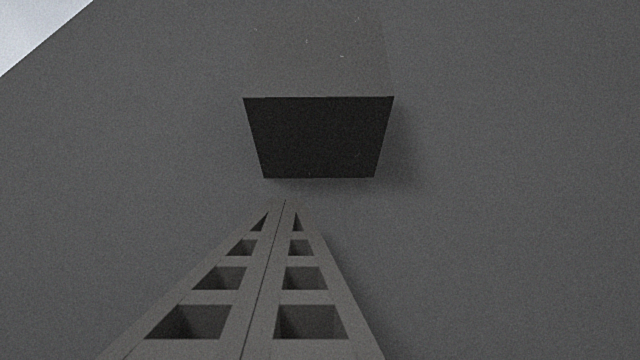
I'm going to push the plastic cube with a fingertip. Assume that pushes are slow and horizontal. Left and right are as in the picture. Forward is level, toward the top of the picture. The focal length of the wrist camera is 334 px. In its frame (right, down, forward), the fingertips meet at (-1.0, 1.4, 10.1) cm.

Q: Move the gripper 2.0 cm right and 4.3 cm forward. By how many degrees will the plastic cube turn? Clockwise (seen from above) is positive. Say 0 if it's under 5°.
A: -18

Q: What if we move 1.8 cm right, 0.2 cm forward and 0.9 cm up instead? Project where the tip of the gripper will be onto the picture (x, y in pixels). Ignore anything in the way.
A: (347, 205)

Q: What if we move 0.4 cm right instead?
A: (299, 224)

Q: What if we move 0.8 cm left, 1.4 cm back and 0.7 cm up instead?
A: (252, 264)
